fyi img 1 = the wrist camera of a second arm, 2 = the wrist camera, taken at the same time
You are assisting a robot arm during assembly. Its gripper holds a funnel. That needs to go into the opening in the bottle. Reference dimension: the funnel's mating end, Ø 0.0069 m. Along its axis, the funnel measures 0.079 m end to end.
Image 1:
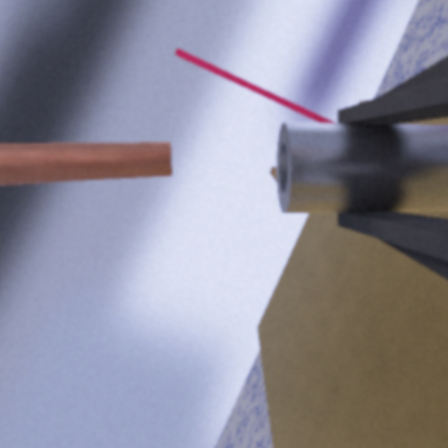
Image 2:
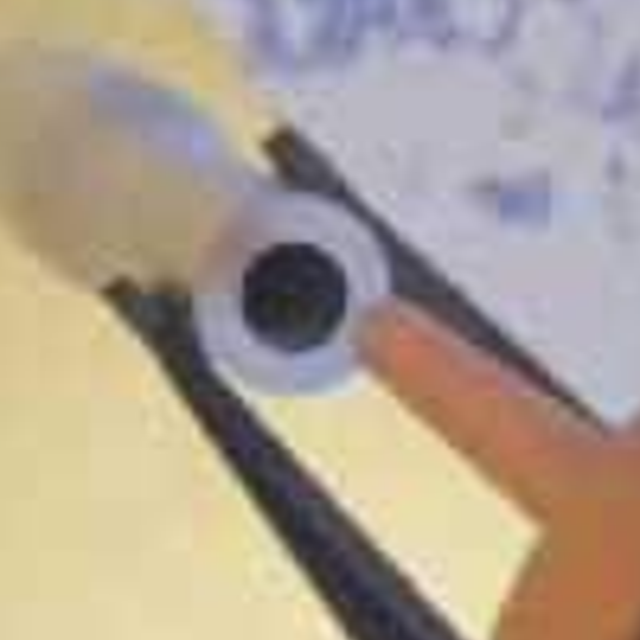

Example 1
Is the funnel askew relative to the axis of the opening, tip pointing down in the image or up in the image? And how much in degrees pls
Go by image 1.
2° up
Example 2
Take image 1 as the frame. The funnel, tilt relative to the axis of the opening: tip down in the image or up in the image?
up
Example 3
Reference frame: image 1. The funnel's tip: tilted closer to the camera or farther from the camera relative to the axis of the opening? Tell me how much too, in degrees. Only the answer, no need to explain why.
2° farther
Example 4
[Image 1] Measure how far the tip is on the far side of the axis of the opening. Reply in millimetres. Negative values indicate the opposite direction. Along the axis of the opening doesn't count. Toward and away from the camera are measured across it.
-0.4
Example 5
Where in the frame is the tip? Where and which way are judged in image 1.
[171, 159]
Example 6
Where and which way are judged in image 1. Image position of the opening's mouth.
[283, 167]
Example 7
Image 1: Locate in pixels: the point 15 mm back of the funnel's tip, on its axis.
[72, 162]
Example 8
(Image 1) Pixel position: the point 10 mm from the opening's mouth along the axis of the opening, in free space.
[223, 167]
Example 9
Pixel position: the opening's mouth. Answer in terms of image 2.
[294, 298]
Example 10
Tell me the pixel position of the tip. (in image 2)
[388, 336]
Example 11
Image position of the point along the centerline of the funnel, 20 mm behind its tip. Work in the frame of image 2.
[486, 414]
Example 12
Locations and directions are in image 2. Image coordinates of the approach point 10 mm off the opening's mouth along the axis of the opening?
[333, 323]
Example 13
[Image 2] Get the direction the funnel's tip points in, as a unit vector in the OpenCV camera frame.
[-0.42, -0.38, 0.83]
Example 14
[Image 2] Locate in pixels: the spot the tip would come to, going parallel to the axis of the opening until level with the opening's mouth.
[312, 289]
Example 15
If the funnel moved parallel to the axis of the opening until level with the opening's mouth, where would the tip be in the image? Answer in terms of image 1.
[283, 159]
